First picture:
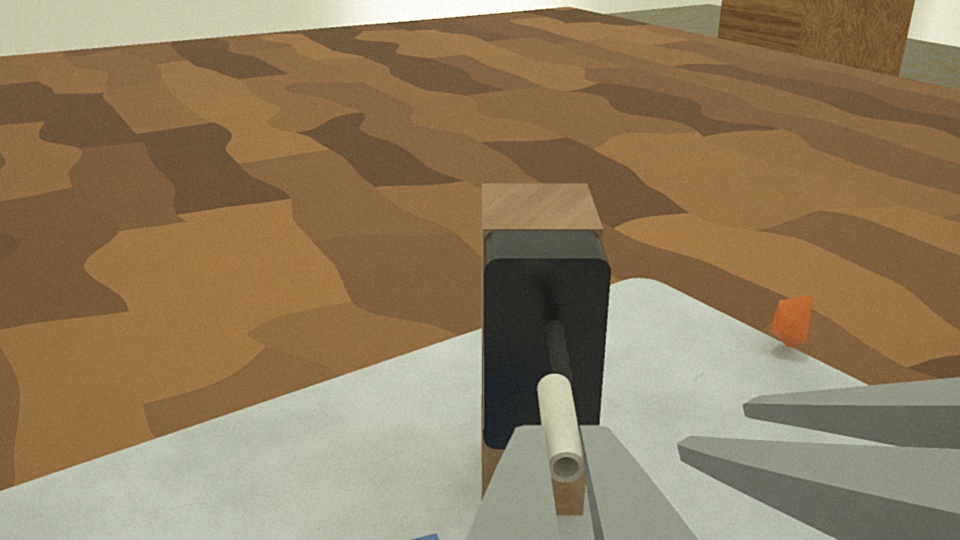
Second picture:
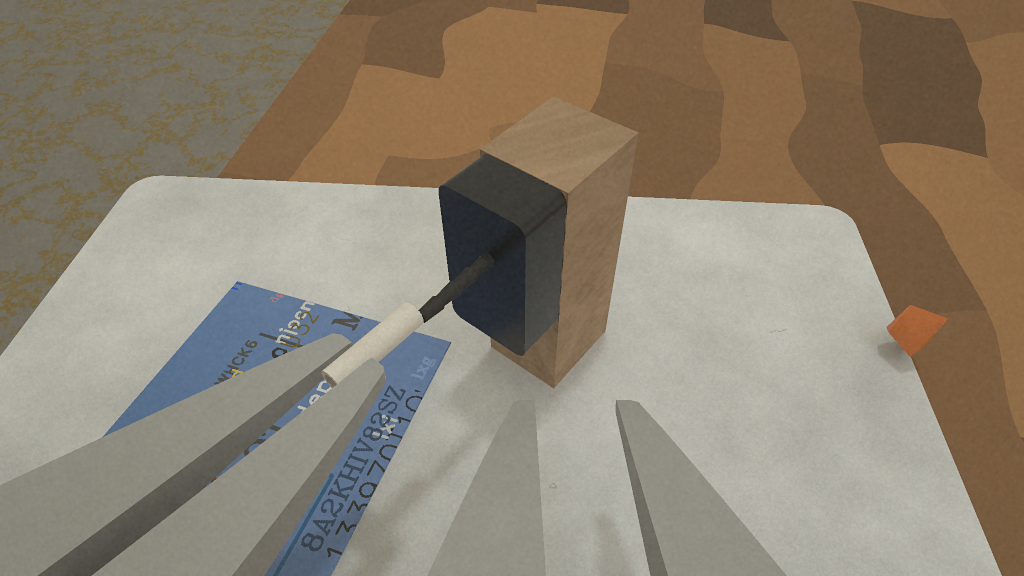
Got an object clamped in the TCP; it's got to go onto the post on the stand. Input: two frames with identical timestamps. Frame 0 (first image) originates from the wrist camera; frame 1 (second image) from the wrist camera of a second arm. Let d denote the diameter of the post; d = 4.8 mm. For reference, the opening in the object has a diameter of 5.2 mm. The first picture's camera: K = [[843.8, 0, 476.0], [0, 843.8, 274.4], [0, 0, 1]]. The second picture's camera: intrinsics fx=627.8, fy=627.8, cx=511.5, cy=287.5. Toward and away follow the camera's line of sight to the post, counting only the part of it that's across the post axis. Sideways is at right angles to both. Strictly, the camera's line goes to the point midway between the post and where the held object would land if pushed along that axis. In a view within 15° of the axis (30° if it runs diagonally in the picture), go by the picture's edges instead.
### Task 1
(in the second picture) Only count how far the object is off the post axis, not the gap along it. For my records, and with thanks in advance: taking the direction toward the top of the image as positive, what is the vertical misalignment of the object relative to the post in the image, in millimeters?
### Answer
+2.2 mm

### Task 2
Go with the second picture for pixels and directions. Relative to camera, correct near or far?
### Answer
Near
